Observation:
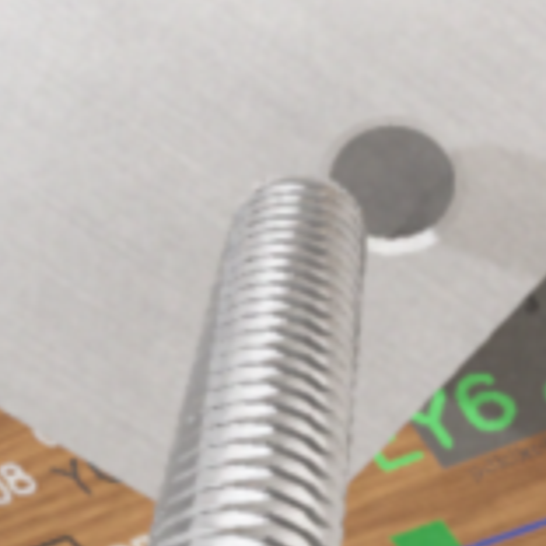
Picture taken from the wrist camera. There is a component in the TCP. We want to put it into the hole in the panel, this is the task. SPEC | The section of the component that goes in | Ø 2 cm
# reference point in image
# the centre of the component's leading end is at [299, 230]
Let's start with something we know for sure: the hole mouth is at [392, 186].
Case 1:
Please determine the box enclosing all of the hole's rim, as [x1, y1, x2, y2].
[328, 126, 455, 242]
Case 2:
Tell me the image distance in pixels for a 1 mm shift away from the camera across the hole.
5.5
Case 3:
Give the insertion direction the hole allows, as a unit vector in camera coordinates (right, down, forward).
[-0.01, -0.51, 0.86]
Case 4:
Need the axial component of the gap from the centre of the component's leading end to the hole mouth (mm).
28.9
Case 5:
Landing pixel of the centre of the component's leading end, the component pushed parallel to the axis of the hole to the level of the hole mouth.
[311, 153]
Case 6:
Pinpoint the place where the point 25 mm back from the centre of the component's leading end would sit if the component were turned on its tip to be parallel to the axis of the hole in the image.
[286, 318]
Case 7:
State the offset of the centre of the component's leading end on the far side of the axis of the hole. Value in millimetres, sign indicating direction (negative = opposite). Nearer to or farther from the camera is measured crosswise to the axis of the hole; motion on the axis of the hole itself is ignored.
-4.7
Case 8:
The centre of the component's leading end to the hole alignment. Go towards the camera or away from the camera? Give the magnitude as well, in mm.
4.7 mm away
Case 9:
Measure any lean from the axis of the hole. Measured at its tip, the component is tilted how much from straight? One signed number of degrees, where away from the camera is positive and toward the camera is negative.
-4°
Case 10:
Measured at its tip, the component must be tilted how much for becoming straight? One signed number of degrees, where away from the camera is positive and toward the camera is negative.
+4°
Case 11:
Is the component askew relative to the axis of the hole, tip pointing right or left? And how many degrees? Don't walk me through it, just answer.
1° right
